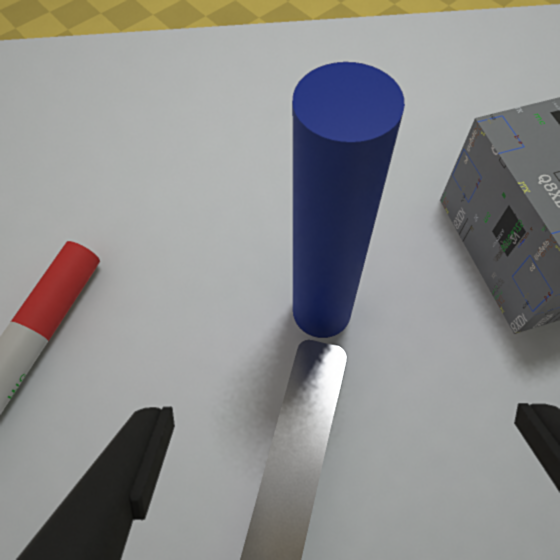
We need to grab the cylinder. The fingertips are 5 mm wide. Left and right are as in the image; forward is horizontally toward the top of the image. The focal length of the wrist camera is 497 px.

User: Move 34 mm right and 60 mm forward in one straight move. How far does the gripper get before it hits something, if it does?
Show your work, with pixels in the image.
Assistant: Path of the gripper's tip: (343, 413) to (466, 167)
Height above the table: 96 mm to 96 mm
After 61 mm, a finger hits the cylinder at (319, 181).
Answer: About 61 mm

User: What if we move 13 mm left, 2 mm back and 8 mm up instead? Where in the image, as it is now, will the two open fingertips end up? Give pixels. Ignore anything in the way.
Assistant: (87, 419) and (459, 415)
